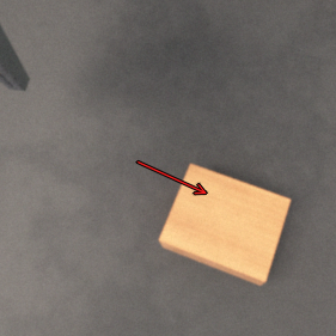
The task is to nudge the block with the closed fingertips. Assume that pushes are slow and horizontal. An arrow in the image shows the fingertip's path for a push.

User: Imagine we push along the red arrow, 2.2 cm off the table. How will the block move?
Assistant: It slides, and turns clockwise by about 10° (seen from above).
